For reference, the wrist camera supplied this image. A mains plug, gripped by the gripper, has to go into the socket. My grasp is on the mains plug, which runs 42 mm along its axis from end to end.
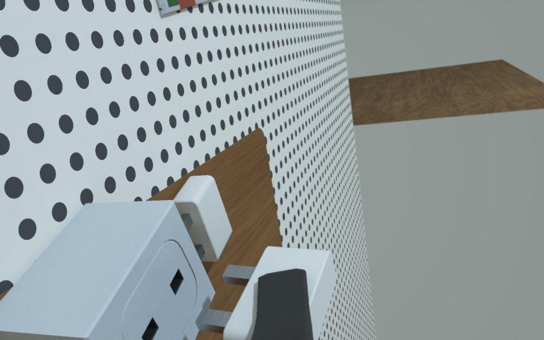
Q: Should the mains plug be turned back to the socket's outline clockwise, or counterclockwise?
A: counterclockwise
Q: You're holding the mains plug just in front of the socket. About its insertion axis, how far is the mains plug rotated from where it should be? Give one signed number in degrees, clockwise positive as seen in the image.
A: +2.1°
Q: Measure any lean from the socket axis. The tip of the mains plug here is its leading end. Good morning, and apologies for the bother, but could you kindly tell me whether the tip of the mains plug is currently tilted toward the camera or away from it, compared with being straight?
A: Away
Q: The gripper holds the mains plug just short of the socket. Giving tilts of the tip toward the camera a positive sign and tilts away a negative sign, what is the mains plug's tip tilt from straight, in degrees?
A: -3.6°
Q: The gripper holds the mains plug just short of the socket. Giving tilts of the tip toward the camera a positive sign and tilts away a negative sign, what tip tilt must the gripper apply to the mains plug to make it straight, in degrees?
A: +3.6°
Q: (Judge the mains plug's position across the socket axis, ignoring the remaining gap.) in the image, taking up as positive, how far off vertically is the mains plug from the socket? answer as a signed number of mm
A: +5 mm
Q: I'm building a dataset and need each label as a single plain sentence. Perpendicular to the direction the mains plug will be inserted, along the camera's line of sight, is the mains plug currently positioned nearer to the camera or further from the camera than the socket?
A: It is positioned further from the camera.
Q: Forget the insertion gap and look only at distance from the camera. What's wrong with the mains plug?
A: Too far from the camera.
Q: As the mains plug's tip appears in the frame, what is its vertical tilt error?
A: Tip tilted up
